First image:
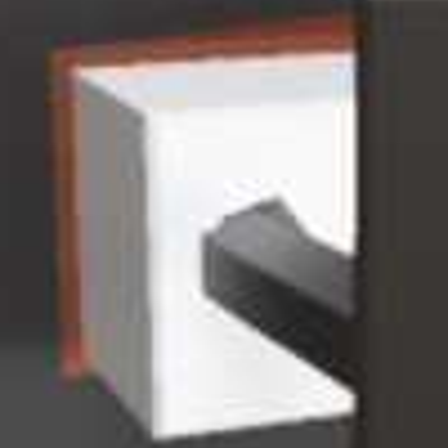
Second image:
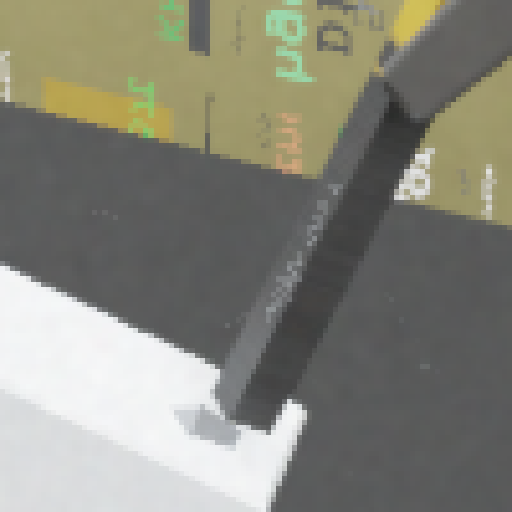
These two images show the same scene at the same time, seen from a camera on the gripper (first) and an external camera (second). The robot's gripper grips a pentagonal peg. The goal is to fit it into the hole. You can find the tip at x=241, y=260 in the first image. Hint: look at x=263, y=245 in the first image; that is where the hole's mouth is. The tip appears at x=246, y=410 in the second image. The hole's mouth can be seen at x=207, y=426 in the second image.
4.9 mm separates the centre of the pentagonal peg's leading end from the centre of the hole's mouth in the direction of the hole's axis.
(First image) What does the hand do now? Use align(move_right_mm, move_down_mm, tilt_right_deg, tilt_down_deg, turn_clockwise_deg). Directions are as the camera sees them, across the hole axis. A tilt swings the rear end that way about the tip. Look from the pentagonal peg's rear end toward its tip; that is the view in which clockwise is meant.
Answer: align(4.2, -0.2, 1, 4, 0)
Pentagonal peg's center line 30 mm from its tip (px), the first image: x=332, y=311
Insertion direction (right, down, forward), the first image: [-0.38, -0.19, 0.90]
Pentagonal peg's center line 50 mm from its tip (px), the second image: x=389, y=130
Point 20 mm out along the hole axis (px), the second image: x=261, y=313
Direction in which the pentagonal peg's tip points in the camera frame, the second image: [-0.44, 0.78, 0.44]
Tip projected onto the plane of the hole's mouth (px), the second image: x=233, y=437
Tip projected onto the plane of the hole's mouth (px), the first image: x=228, y=250
